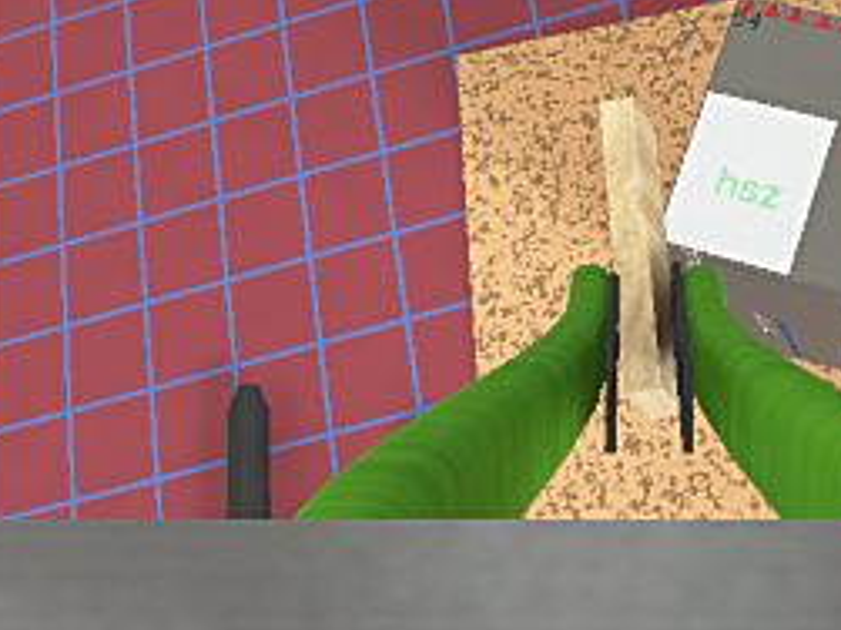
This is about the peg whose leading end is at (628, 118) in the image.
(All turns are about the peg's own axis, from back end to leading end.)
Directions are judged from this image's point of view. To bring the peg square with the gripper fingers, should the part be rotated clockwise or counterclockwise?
clockwise
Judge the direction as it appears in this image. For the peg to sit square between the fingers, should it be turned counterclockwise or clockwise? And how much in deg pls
clockwise, 18°
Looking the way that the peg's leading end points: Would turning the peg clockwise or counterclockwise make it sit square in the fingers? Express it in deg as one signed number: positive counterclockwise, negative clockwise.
-18
